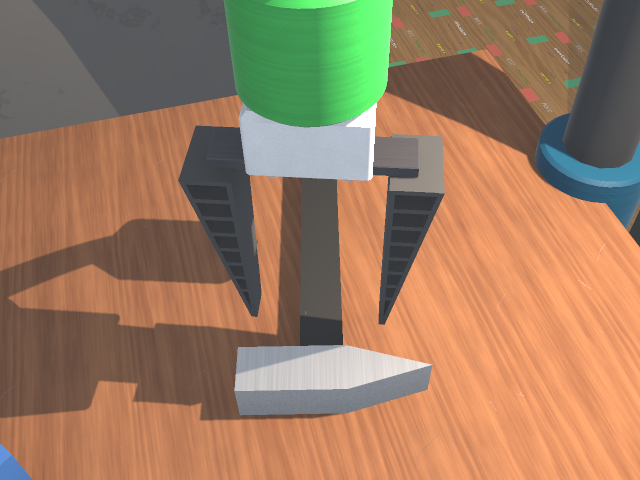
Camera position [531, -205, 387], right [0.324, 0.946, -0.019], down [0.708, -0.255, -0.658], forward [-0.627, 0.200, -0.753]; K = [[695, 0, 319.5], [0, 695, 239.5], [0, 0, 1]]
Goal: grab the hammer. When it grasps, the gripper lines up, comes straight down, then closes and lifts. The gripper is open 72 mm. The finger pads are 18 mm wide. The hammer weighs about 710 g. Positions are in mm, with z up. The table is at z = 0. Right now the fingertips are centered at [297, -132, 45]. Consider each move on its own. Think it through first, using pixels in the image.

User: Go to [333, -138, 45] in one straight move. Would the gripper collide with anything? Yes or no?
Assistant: Path of the gripper's tip: [318, 308] to [329, 359]
Height above the table: 45 mm to 45 mm
Nothing is in the way.
Answer: No

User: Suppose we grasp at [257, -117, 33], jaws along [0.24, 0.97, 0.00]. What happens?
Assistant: Open fingertips: [266, 269] and [375, 260]
Their height above the table: 33 mm
Way in: clear.
Between the pads: nothing. They close 11 mm short of it.
Answer: The fingers miss it, and close on air.

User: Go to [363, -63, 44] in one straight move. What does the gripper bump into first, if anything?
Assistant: Path of the gripper's tip: [318, 308] to [472, 365]
Height above the table: 45 mm to 44 mm
Nothing is in the way.
Answer: Nothing

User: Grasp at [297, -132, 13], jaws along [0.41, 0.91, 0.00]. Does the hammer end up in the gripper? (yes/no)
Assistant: Open fingertips: [263, 334] and [376, 341]
Their height above the table: 13 mm
Way in: clear.
The fingers overlap it by 9 mm from their tips.
Width at the pads: 28 mm
Once gripped, the pads press on it about 5° from head-on.
Weight: about 710 g
Center of mass: [316, 357], 16 mm horizontally from the middle of where it's gripped
The pads can hold that.
Answer: yes

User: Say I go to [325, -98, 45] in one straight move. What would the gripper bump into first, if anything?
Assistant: Path of the gripper's tip: [318, 308] to [390, 329]
Height above the table: 45 mm to 45 mm
Nothing is in the way.
Answer: Nothing
